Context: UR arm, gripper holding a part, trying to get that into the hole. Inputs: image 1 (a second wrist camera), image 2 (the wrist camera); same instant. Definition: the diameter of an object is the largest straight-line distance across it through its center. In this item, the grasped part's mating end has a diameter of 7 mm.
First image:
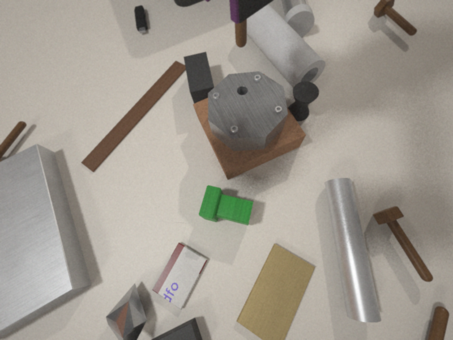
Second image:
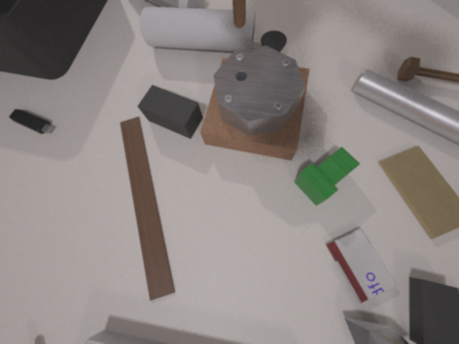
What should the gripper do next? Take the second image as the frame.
It's lined up and straight, so push it straight in.

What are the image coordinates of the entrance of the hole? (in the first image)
[242, 90]

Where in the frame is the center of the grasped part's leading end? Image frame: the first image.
[241, 45]

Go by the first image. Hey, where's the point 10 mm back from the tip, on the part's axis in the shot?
[240, 30]

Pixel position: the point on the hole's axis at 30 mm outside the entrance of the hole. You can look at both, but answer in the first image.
[241, 60]

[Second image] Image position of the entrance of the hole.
[241, 75]

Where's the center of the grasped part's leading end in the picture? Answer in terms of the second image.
[239, 26]

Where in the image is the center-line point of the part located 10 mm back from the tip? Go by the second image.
[239, 9]

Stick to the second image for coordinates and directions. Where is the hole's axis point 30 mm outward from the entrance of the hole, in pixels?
[240, 42]

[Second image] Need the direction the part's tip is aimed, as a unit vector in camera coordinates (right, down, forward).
[0.08, 0.34, 0.94]

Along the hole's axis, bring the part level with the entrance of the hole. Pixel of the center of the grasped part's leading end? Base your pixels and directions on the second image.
[241, 76]

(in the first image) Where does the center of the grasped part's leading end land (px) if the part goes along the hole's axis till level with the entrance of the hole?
[242, 90]
